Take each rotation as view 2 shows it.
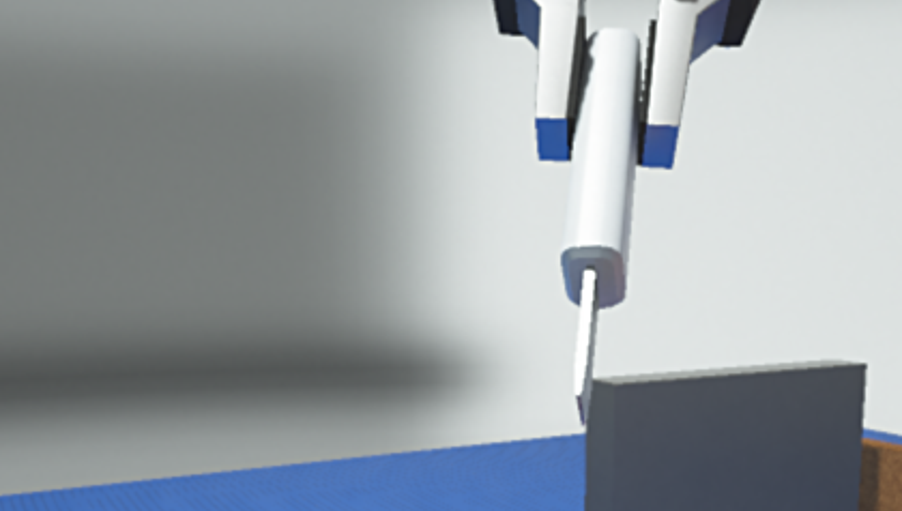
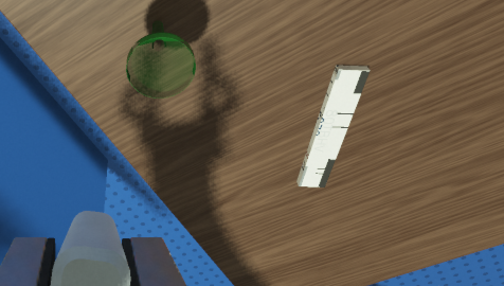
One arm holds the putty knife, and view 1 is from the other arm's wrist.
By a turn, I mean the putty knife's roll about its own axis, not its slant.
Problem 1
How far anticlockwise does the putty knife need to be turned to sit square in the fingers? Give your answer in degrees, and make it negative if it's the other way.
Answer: +7
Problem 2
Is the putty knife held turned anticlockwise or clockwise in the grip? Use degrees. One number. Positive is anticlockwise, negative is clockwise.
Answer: -7
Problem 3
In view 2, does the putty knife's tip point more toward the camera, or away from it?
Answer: away
